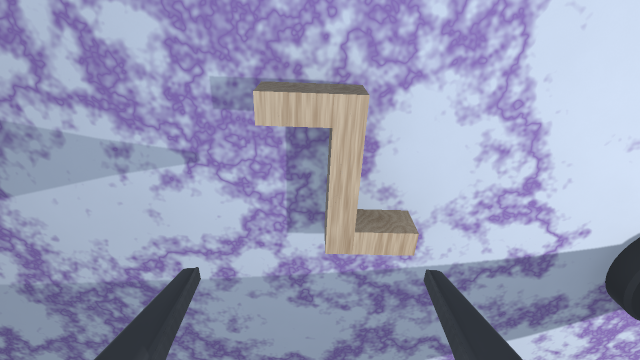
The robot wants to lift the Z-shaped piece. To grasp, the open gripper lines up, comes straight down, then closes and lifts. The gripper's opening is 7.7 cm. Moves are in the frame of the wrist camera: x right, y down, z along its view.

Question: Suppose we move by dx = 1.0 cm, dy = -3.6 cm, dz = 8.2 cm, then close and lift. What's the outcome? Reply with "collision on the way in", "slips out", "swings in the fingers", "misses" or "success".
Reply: success

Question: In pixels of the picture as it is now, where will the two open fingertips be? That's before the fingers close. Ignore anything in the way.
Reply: (267, 172) and (395, 174)

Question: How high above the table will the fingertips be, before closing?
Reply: 1.4 cm
